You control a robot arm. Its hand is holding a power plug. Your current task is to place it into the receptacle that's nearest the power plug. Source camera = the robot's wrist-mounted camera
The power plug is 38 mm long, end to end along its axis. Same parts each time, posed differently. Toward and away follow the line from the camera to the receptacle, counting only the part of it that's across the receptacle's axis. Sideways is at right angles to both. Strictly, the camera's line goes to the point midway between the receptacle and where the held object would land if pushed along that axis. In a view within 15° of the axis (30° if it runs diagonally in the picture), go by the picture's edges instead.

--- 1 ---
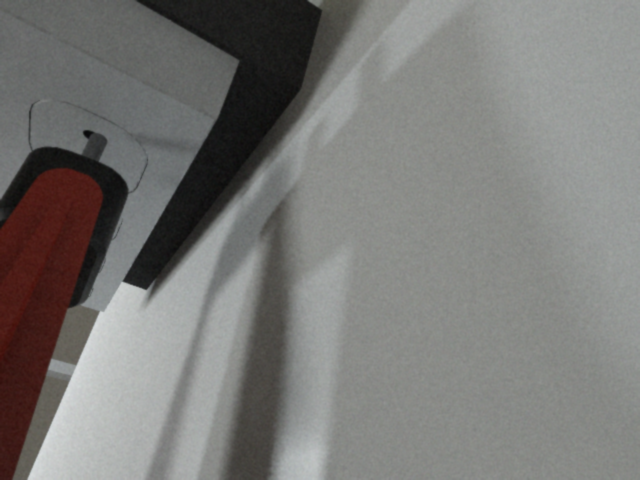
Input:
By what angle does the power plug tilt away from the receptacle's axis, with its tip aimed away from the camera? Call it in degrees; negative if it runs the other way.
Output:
14

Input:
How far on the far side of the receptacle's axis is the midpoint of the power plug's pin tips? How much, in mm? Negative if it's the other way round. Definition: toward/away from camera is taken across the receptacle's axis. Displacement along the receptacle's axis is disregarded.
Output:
-5

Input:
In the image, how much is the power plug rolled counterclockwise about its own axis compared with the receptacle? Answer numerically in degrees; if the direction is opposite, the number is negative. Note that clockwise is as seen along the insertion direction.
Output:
0

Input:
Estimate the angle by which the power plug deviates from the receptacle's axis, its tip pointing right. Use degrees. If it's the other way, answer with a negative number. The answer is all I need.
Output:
-2

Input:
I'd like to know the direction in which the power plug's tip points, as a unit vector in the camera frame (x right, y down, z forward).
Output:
[0.00, -0.77, 0.64]

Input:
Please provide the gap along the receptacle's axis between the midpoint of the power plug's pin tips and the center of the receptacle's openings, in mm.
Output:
4 mm

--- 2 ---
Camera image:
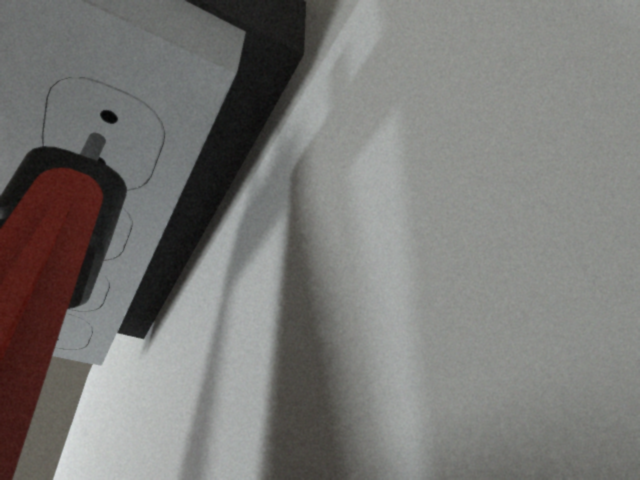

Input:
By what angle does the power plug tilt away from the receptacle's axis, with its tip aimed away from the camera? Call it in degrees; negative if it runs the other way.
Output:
0

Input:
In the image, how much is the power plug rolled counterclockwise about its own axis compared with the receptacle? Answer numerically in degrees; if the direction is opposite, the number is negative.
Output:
0

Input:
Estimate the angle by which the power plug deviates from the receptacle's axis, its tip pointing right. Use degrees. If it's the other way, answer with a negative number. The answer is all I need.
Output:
0

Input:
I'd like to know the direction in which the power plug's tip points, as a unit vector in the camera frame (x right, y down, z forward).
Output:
[0.00, -0.77, 0.64]

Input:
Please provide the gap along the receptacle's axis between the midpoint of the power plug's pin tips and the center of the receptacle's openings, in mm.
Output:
10 mm

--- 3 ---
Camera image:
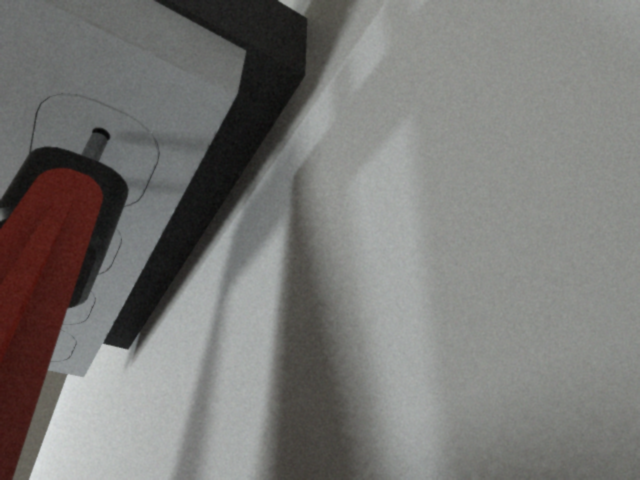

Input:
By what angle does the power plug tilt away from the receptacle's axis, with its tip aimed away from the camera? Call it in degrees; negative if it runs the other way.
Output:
0

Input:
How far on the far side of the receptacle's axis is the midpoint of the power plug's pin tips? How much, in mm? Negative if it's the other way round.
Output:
0

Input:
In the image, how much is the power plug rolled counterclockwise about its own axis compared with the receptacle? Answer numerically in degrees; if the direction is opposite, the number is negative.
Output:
0

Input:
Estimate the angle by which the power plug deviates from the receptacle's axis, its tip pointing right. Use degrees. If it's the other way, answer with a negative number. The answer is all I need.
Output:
0

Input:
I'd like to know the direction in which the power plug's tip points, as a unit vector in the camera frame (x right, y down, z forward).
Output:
[0.00, -0.77, 0.64]

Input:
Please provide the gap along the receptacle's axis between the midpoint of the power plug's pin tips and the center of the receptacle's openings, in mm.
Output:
2 mm

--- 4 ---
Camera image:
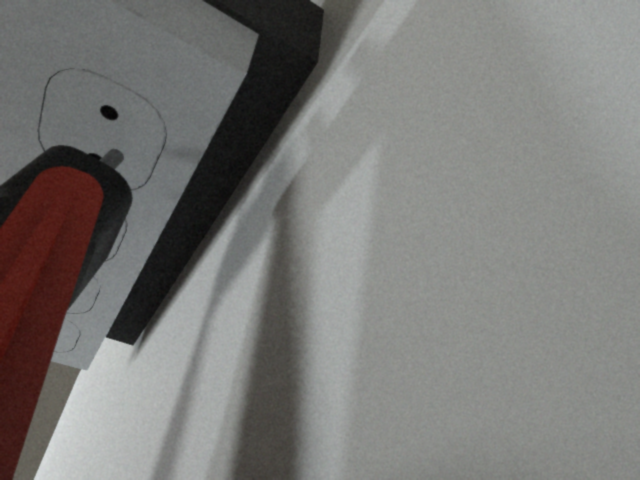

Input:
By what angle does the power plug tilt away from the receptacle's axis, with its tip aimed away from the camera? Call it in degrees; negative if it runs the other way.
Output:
7

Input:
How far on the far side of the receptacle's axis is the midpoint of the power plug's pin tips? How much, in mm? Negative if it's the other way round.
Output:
8

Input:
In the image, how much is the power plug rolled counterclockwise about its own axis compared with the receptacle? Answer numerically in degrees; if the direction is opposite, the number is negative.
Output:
0

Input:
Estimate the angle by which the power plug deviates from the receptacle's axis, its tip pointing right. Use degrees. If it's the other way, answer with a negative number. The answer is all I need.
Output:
10

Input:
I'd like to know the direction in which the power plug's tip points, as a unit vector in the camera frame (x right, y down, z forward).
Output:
[0.11, -0.60, 0.79]

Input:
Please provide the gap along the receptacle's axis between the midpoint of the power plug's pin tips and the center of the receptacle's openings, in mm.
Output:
6 mm

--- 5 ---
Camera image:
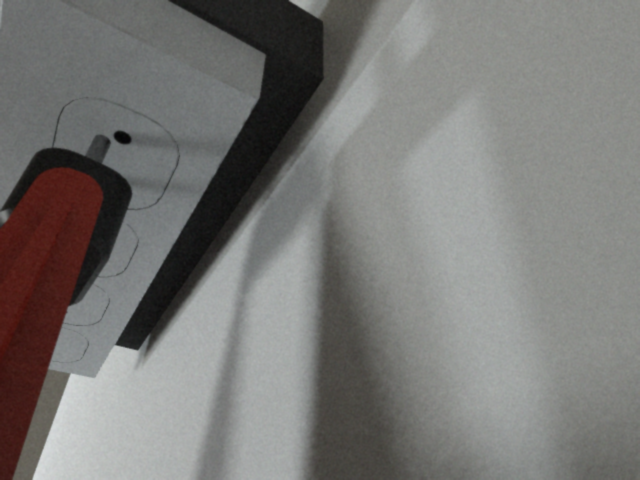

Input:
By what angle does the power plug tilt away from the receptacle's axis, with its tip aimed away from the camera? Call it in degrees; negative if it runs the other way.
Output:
0

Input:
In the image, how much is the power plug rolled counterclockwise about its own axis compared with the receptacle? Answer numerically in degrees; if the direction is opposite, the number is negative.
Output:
-6

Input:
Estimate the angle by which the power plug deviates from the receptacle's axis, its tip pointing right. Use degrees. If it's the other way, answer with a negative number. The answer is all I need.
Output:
0

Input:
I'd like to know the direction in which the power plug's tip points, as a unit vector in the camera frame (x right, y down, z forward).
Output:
[0.00, -0.77, 0.64]

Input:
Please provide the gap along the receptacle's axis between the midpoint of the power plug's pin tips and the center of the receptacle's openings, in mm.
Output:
2 mm

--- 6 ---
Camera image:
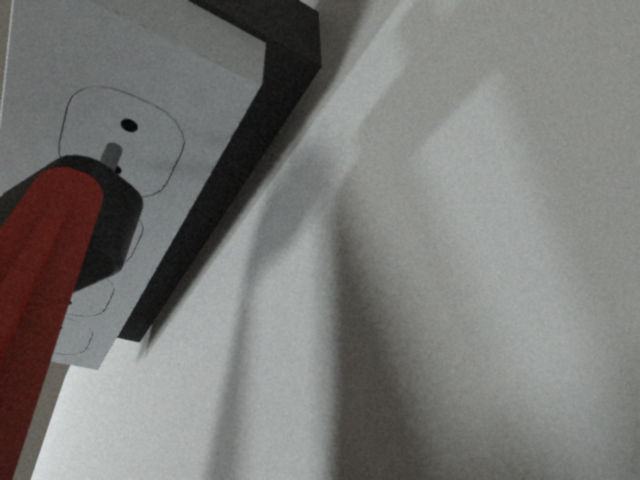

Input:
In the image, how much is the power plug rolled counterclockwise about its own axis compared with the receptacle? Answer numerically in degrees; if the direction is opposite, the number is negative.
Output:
-27

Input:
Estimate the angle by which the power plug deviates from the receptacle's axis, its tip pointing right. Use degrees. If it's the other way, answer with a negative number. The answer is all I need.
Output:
2

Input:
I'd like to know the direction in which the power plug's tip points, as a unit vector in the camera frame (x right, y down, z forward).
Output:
[0.00, -0.77, 0.64]

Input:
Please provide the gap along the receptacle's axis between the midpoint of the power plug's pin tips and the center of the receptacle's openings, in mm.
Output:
7 mm

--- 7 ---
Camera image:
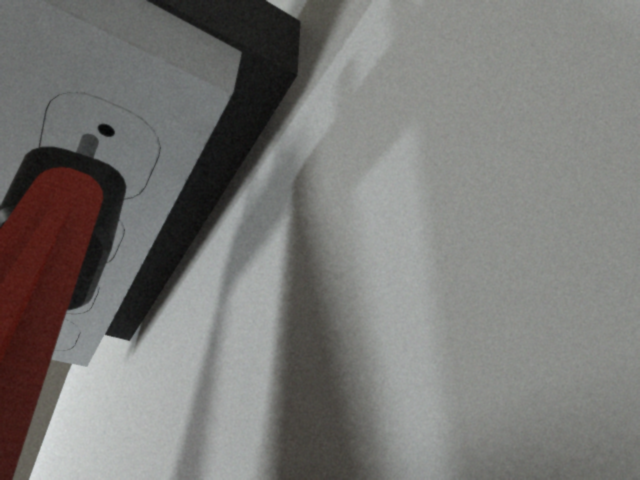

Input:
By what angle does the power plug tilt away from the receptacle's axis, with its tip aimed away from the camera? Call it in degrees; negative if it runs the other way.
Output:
4

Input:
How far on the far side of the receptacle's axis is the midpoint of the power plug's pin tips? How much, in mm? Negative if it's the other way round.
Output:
-3

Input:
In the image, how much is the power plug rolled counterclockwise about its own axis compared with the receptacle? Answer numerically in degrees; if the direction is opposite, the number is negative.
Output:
1

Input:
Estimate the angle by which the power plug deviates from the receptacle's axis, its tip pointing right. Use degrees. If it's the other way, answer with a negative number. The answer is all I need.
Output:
-4

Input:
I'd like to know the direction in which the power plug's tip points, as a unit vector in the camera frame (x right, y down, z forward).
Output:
[-0.10, -0.75, 0.65]

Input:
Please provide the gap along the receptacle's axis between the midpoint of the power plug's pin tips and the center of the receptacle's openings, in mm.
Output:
10 mm

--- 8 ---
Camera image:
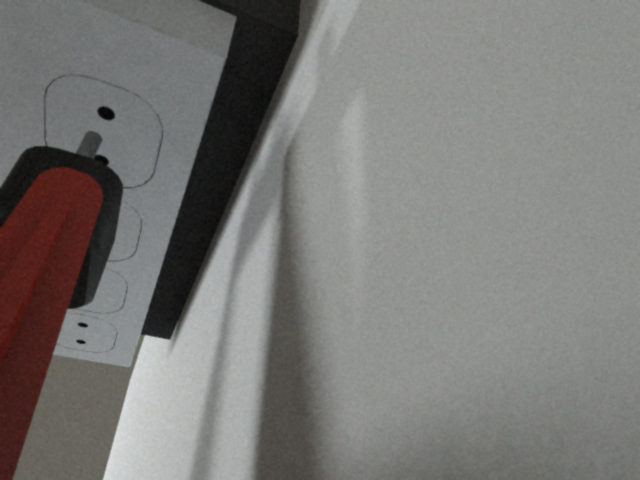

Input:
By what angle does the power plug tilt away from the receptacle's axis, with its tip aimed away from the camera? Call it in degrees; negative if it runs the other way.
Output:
0

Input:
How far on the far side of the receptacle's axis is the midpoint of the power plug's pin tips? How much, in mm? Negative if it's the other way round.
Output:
0

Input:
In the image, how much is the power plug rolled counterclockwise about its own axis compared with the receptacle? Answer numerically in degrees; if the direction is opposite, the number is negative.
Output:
0

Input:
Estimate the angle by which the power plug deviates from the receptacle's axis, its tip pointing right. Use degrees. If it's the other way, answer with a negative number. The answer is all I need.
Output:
0

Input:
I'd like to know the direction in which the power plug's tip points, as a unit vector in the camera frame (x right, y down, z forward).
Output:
[0.00, -0.77, 0.64]

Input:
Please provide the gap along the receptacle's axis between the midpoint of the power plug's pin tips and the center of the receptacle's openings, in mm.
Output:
10 mm
